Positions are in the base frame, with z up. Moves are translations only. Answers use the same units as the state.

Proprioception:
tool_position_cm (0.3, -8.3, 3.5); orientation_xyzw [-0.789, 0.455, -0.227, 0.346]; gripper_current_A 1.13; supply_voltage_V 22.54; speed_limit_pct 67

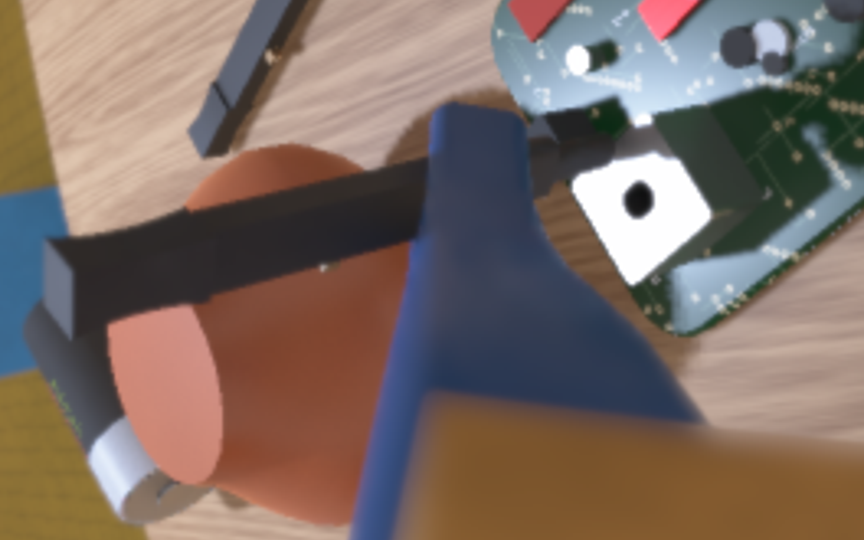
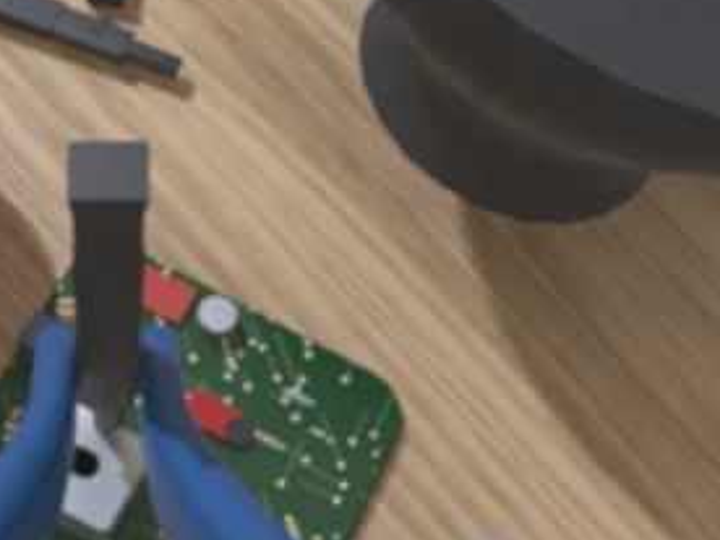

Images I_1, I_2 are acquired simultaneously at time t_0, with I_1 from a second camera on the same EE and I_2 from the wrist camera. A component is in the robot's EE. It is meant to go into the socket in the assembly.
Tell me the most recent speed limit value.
67%

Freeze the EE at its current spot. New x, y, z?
(0.3, -8.3, 3.5)
